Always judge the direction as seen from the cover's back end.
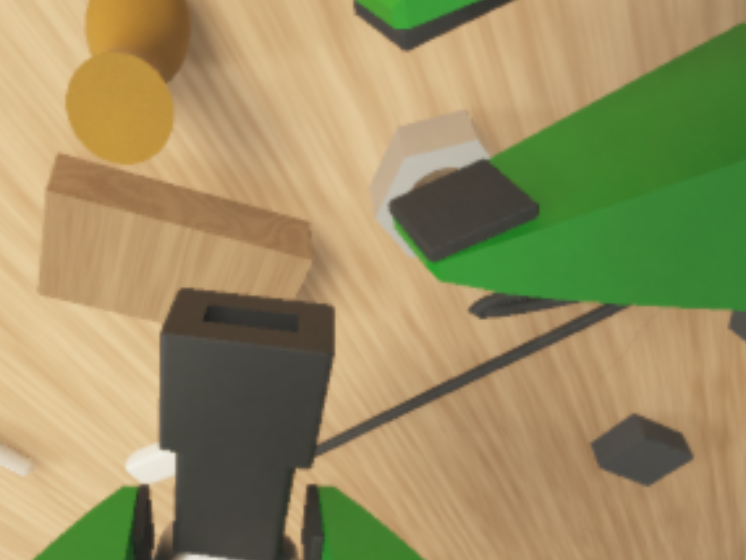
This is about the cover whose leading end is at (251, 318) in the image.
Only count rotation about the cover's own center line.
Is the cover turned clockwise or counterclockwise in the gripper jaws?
Counterclockwise

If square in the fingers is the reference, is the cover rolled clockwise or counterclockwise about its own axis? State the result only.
Counterclockwise
